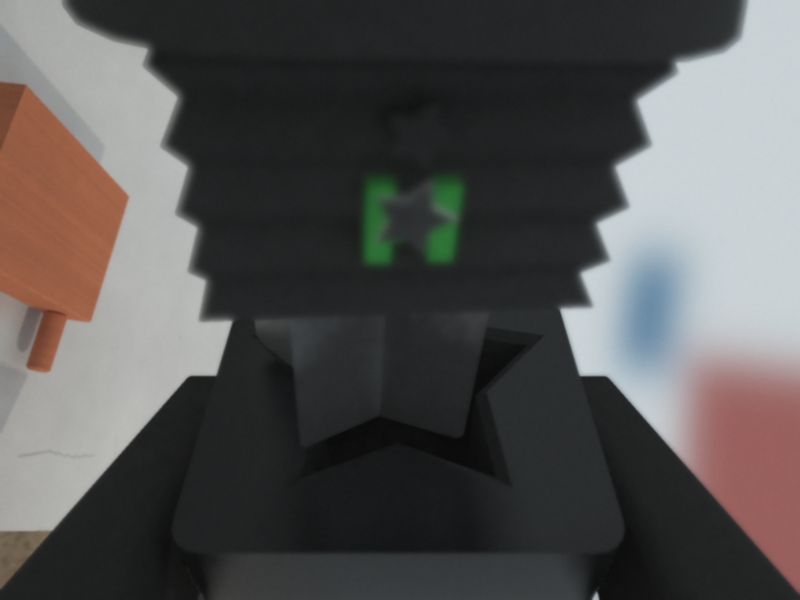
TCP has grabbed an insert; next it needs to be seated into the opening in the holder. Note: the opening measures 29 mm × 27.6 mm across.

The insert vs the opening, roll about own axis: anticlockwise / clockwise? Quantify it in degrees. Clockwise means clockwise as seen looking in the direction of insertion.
7 degrees anticlockwise

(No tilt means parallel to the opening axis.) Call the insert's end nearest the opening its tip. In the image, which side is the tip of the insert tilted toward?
Left

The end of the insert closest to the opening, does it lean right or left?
It leans left.
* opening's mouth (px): (398, 370)
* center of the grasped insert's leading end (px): (373, 365)
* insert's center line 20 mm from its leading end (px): (380, 201)
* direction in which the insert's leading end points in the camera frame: [-0.06, 0.75, 0.66]
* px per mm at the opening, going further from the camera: 7.1

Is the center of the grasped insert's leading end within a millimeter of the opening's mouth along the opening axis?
yes
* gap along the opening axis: 1 mm
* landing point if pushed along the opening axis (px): (373, 370)
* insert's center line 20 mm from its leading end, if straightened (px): (366, 200)
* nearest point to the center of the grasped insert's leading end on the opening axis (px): (398, 365)
